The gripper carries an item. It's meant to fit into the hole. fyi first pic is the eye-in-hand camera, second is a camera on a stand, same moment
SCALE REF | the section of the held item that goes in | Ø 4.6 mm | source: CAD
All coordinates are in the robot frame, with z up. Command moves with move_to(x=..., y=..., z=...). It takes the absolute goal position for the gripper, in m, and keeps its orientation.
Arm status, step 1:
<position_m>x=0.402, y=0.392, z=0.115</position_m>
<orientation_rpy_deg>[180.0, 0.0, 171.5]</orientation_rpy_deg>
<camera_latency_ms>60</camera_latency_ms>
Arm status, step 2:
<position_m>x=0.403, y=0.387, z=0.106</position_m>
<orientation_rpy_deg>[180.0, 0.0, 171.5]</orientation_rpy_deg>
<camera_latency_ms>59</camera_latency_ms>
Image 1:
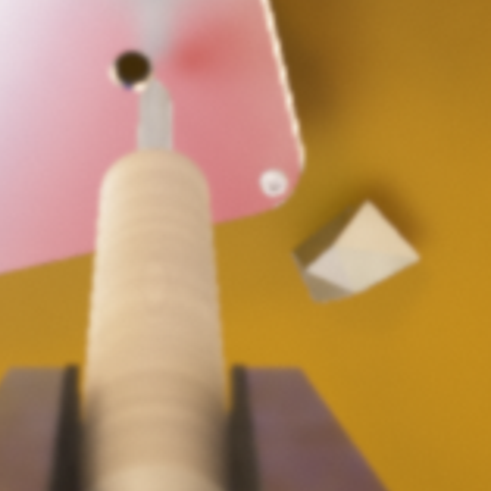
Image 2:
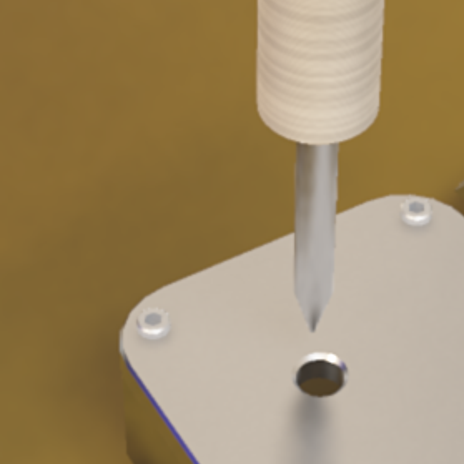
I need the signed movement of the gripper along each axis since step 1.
x=0.001, y=-0.005, z=-0.009

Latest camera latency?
59 ms
